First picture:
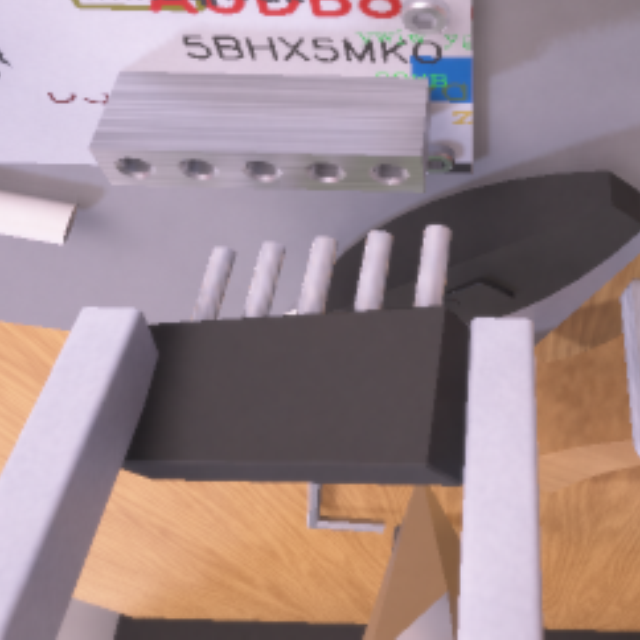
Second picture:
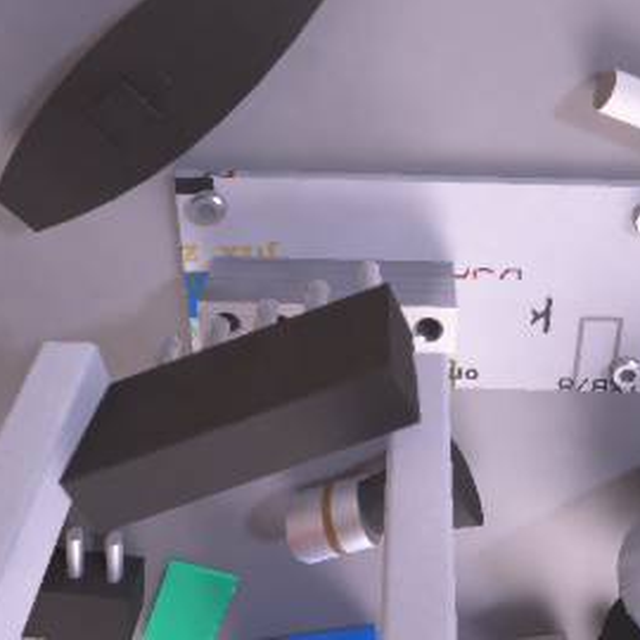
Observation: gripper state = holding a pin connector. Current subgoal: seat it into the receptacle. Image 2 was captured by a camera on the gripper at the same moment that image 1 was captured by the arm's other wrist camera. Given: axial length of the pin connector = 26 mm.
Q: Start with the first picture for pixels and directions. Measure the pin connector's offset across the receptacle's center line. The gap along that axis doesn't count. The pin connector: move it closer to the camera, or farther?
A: Closer
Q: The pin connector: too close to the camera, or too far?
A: Too far
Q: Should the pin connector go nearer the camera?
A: Yes
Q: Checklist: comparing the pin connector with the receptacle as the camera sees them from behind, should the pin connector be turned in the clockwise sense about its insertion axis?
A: Yes
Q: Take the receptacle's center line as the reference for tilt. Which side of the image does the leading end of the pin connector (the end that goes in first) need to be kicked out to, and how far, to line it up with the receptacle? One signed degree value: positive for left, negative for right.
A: 3°
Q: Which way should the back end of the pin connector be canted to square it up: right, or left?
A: It should be canted right.
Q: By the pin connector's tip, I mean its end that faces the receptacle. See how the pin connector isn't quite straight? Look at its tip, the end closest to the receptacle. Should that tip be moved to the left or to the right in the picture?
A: Left
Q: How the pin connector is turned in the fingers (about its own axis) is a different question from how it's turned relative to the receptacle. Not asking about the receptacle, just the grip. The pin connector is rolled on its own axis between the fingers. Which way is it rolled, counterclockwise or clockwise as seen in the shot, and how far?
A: Counterclockwise, 23°
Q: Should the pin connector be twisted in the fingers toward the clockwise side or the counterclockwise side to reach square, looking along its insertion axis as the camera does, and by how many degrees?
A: the clockwise side, 23 degrees
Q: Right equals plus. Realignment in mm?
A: -10 mm
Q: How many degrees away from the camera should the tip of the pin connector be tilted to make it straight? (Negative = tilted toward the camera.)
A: 3°
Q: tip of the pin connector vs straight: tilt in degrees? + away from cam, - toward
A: -3°
